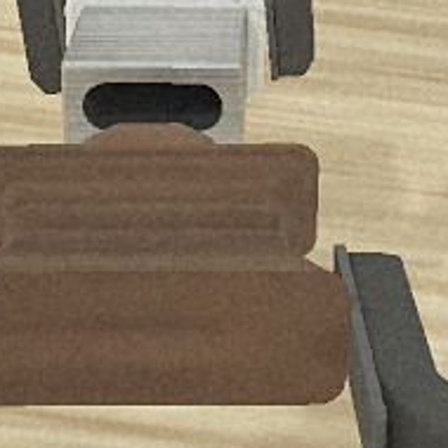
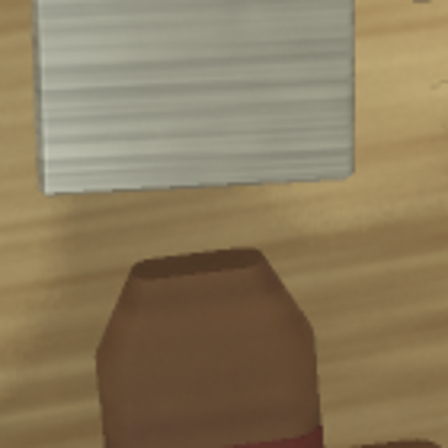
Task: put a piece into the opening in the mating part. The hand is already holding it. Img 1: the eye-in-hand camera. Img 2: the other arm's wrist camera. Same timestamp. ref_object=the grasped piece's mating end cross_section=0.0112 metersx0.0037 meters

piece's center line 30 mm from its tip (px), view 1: (145, 293)
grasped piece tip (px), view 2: (197, 263)
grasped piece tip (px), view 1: (149, 136)
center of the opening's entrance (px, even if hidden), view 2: (191, 154)
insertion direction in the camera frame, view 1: [0.07, -0.43, 0.90]
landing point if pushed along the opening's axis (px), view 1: (155, 108)
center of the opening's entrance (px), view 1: (152, 107)
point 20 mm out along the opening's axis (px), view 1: (132, 204)
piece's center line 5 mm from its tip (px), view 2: (205, 352)
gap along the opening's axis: 6.1 mm
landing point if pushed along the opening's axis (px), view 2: (195, 152)
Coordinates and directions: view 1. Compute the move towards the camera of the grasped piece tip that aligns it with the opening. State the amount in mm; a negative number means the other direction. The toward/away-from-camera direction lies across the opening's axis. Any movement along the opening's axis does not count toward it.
+0.1
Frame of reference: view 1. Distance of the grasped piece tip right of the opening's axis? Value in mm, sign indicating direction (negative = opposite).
+0.2
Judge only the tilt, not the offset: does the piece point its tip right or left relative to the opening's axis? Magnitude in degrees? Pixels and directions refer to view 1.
left, 3°
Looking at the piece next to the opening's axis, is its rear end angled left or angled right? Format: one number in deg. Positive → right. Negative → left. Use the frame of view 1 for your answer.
+3
